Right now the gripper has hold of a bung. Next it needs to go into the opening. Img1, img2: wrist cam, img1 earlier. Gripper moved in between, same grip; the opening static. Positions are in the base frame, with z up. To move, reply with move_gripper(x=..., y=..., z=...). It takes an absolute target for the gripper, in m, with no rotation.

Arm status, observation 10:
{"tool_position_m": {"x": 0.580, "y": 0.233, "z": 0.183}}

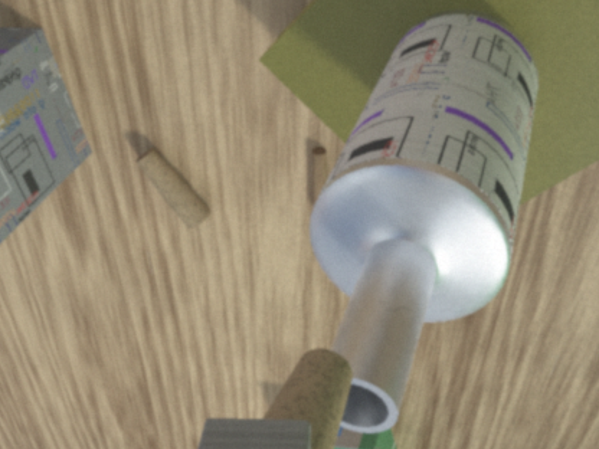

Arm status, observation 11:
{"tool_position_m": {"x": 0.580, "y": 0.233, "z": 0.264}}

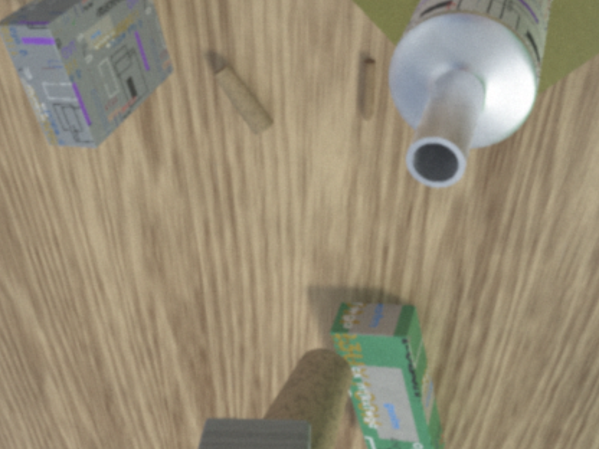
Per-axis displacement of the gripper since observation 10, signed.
{"x": 0.000, "y": 0.000, "z": 0.081}
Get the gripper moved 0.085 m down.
move_gripper(x=0.580, y=0.233, z=0.179)
